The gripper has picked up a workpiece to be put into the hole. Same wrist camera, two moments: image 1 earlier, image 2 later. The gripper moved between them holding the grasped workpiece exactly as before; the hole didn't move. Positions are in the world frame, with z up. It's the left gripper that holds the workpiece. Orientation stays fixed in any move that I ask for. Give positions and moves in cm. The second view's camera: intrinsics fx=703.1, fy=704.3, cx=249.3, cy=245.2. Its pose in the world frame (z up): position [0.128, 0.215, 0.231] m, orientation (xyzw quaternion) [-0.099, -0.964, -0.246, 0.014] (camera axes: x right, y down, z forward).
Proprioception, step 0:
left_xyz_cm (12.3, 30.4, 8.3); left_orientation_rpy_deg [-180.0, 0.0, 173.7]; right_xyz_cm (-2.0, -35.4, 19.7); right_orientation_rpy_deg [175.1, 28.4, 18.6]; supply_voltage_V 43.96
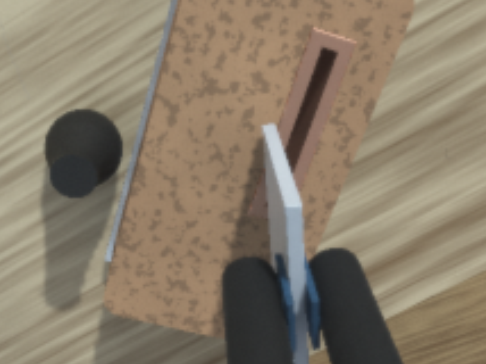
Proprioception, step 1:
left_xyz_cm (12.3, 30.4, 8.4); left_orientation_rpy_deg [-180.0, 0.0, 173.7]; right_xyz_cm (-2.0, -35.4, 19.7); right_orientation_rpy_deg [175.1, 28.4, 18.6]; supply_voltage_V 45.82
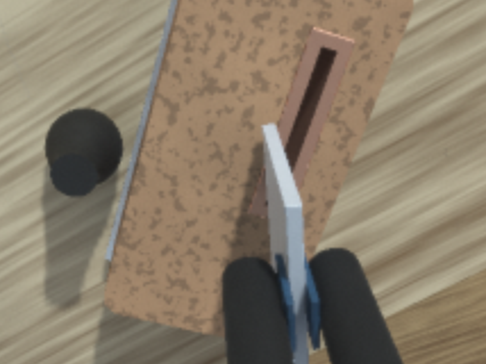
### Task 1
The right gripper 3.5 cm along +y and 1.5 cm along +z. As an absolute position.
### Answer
(-2.0, -31.9, 21.2)

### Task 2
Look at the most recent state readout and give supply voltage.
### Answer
45.82 V
